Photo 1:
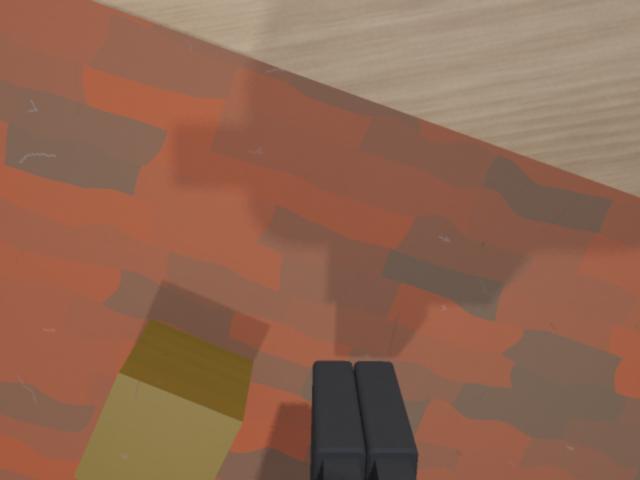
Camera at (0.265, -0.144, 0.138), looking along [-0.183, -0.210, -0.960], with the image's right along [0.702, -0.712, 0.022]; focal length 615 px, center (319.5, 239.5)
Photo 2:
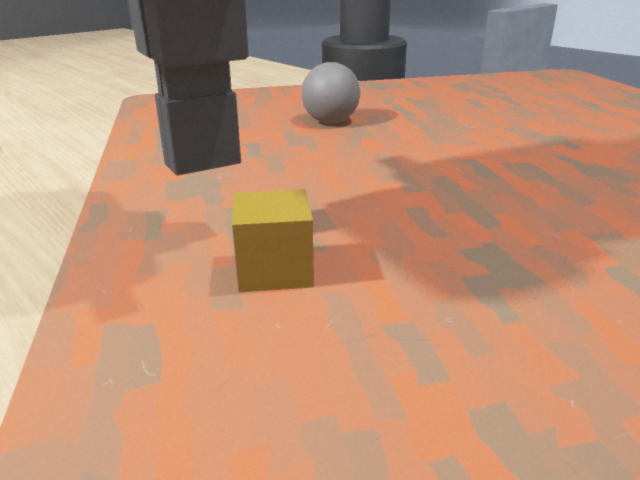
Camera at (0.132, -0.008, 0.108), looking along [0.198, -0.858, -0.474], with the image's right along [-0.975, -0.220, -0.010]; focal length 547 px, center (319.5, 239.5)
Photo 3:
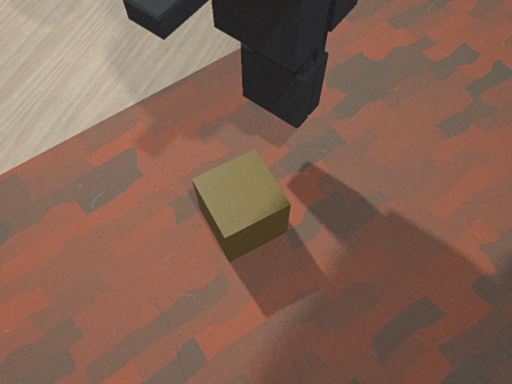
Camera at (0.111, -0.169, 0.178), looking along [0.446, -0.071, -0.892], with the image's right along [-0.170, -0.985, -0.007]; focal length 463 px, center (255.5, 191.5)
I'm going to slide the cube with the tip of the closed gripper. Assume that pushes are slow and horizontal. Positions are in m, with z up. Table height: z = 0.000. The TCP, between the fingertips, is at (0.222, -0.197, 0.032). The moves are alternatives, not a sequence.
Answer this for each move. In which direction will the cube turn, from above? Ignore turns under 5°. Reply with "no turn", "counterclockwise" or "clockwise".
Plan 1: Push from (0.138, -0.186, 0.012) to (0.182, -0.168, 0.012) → clockwise
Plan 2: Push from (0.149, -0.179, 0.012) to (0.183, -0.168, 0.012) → clockwise
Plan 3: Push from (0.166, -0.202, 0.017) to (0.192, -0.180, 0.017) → counterclockwise
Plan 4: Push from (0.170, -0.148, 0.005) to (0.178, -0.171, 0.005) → counterclockwise
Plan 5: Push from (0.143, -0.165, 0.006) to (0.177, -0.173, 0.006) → clockwise
